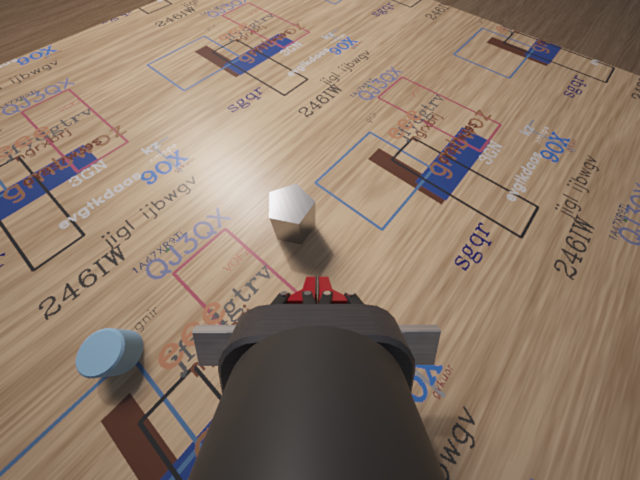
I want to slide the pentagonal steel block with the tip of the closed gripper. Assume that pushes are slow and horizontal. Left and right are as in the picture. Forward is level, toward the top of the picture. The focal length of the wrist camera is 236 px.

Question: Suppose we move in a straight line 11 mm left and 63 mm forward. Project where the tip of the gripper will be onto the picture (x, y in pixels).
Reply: [304, 218]

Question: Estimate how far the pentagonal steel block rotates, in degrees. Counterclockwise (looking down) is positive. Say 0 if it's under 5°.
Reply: 29

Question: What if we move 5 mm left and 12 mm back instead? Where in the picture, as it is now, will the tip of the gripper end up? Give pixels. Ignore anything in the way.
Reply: [310, 305]

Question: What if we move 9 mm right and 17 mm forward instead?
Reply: [328, 268]
